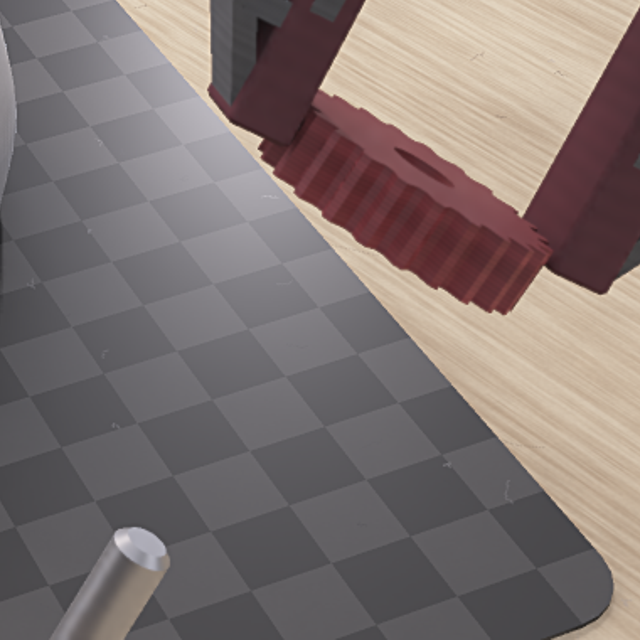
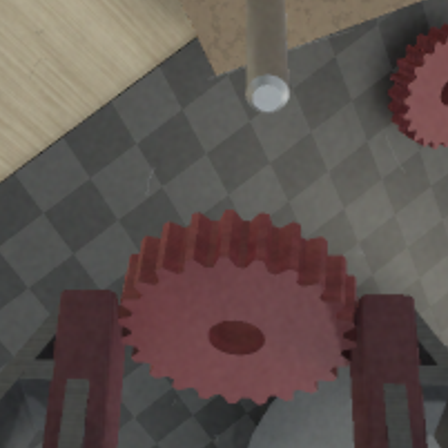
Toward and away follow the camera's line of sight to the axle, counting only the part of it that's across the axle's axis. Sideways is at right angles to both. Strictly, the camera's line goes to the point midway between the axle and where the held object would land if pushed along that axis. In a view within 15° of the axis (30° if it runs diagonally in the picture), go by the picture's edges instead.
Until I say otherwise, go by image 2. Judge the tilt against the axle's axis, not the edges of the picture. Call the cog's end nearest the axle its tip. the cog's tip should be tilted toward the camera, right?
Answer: no
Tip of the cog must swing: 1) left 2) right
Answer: 1
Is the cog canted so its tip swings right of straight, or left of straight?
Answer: Right
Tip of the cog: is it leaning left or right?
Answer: Right.
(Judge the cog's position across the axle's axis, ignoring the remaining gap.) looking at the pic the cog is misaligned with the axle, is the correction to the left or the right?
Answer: to the right
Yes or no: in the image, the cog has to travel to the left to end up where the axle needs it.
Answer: No
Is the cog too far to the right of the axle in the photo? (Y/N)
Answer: N
